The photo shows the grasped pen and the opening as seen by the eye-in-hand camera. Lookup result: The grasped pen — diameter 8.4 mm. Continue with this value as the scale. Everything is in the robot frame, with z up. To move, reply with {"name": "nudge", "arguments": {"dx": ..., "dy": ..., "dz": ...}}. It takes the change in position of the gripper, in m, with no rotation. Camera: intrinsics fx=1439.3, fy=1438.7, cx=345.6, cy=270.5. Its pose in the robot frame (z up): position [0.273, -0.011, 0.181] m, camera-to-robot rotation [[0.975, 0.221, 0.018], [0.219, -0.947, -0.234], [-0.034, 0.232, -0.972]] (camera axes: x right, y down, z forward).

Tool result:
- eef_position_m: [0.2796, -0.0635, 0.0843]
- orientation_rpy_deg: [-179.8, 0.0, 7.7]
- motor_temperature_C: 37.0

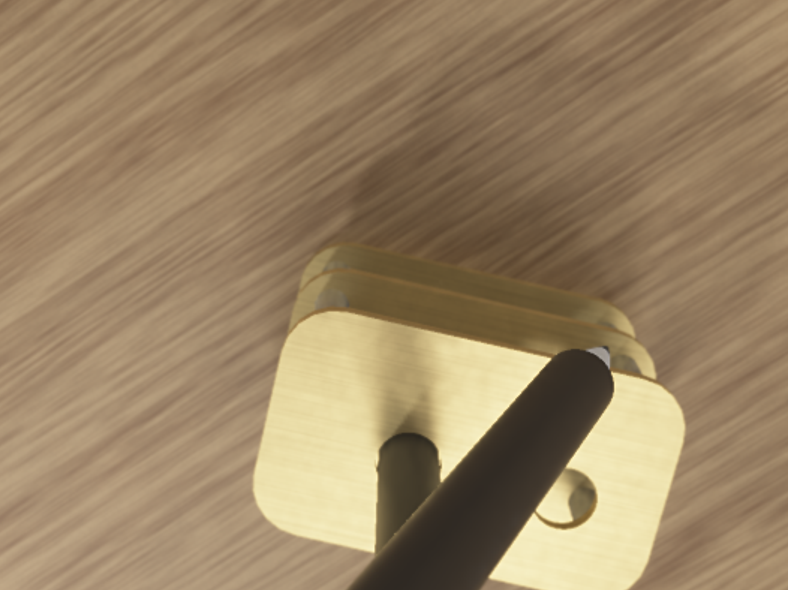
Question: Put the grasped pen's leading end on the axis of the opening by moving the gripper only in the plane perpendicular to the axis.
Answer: {"name": "nudge", "arguments": {"dx": 0.0029, "dy": -0.0252, "dz": 0.0000}}

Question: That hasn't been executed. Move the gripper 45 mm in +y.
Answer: {"name": "nudge", "arguments": {"dx": 0.0000, "dy": 0.0450, "dz": 0.0000}}
